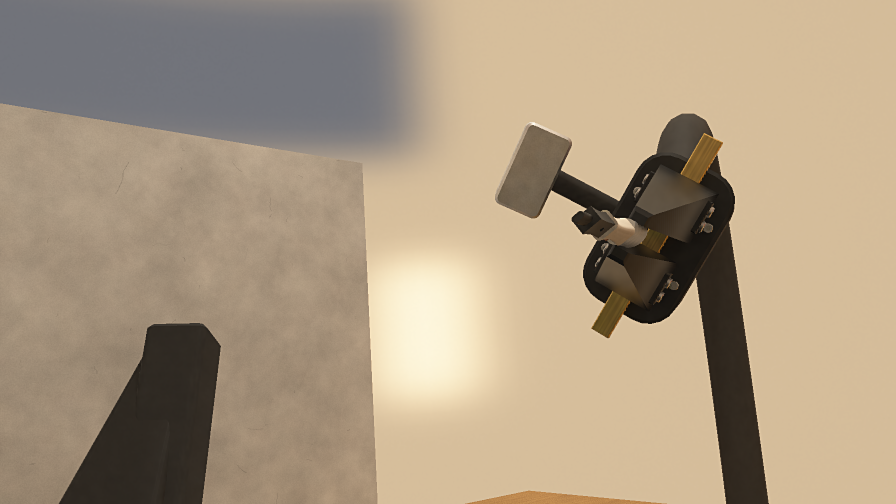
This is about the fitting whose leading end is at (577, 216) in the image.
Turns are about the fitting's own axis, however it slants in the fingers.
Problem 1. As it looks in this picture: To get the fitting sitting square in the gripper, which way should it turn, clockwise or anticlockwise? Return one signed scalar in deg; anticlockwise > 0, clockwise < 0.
21

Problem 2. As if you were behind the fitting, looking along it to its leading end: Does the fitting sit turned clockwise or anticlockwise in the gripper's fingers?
Anticlockwise

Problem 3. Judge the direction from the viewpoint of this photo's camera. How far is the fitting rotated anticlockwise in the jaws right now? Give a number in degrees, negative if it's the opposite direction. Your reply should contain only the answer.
-21

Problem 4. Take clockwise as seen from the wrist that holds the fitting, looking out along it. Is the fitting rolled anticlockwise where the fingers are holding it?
Yes
